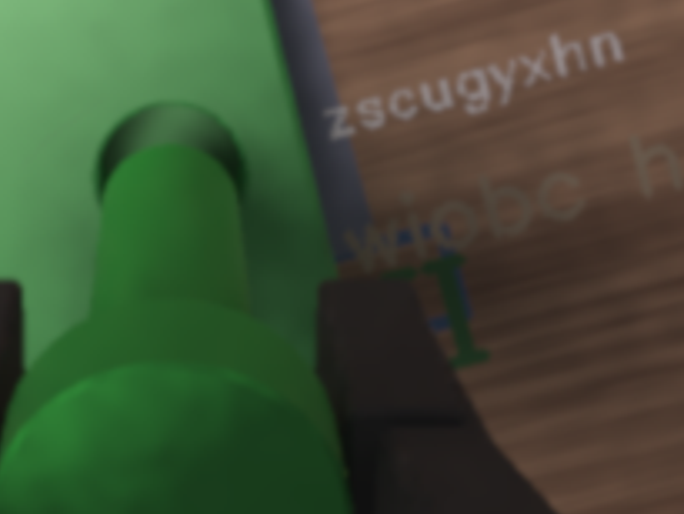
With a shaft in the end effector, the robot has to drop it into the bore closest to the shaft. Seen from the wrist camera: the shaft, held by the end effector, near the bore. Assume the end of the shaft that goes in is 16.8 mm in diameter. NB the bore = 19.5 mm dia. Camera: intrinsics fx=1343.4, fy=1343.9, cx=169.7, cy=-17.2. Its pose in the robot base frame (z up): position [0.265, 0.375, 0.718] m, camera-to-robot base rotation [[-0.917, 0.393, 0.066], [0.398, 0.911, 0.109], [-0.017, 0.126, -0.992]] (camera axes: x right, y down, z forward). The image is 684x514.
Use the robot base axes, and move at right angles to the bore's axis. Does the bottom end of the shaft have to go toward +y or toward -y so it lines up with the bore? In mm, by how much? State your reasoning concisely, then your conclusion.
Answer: Move to the right ≈ -0.1 mm, along [-0.89, 0.45, 0.00]
Move away from the viewer ≈ -0.9 mm, along [0.45, 0.89, 0.00]
y: -0.1 × 0.45 + -0.9 × 0.89 = -0.8 mm
Answer: 0.8 mm -y

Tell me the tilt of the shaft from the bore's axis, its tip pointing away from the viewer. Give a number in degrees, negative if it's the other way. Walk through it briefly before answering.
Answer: If it were straight, the shaft would be seen about 17° from end-on
It's seen about 23° from end-on
Its tail end leans 23 - 17 = 6° away from the viewer, so its tip points toward the viewer
Answer: -6

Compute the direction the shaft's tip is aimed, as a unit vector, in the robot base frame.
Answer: [-0.03, -0.10, -0.99]

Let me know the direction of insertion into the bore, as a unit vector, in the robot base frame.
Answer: [0.00, 0.00, -1.00]

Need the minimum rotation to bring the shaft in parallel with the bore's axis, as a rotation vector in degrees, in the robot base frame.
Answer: [6, -2, 0]

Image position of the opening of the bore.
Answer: (171, 178)

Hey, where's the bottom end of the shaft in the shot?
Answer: (170, 204)

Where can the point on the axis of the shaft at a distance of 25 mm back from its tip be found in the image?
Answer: (170, 295)

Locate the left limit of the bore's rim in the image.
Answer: (97, 173)

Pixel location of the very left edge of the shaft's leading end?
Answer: (110, 201)

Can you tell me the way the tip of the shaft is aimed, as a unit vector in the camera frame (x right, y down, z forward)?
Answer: [0.00, -0.23, 0.97]

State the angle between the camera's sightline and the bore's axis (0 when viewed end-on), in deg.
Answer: 16

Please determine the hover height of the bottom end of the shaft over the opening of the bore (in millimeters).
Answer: 9.1

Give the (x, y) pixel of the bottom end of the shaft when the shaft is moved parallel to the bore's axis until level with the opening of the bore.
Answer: (171, 184)

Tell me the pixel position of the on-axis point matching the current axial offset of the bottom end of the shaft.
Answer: (169, 197)
